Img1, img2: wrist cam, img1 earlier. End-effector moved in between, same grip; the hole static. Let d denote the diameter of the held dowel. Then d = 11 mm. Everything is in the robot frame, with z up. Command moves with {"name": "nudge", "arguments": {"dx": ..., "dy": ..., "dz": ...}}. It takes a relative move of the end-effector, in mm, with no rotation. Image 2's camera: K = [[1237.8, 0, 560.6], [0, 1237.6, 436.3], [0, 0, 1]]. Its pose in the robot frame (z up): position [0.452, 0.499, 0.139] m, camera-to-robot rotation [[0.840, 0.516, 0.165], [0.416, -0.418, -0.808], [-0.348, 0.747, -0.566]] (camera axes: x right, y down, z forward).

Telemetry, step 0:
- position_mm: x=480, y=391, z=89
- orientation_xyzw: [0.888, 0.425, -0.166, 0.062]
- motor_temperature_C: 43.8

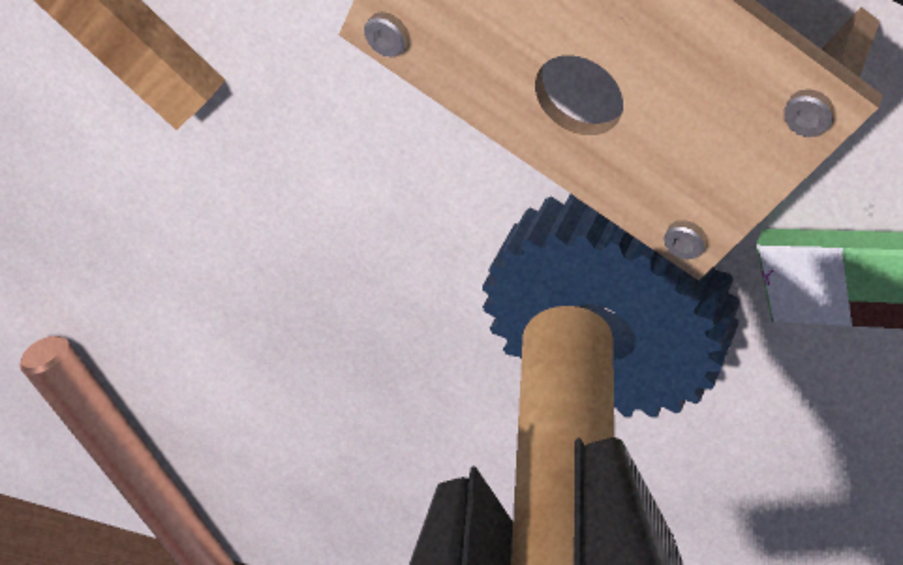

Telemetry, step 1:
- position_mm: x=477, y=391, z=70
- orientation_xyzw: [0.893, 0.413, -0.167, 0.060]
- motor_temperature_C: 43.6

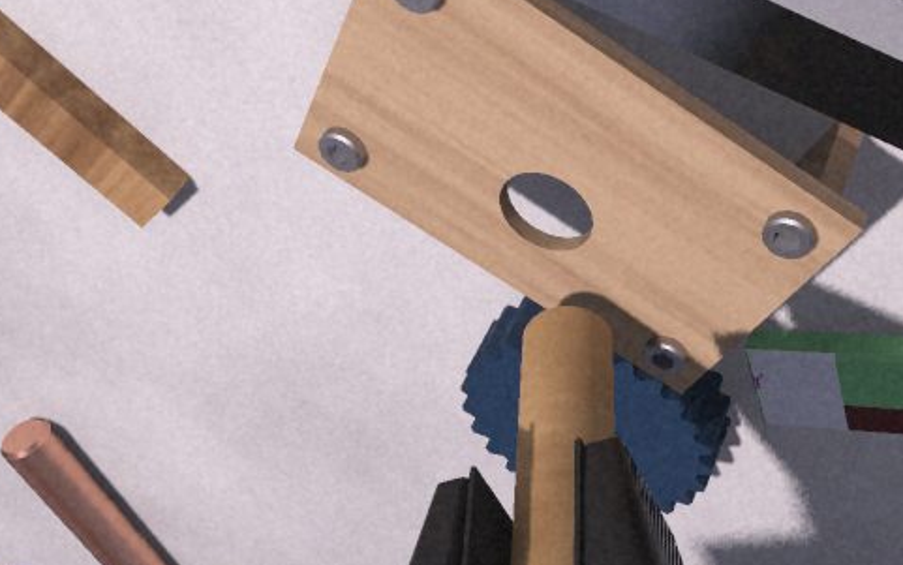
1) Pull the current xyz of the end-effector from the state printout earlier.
x=477, y=391, z=70

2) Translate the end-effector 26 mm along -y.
{"name": "nudge", "arguments": {"dx": 0, "dy": -26, "dz": 0}}
